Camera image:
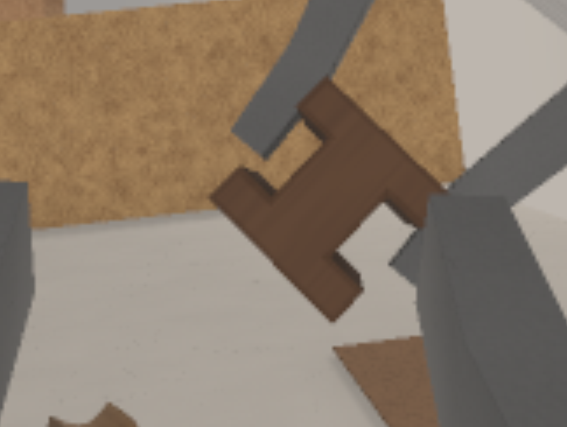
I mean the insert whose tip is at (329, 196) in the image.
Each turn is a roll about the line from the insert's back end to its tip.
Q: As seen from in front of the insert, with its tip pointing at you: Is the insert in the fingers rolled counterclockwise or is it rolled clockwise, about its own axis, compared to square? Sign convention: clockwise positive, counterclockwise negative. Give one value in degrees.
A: 4.7

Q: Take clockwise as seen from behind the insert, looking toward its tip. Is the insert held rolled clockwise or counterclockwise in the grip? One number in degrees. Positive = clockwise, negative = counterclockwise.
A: -4.7

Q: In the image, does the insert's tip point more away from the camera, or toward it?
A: Toward
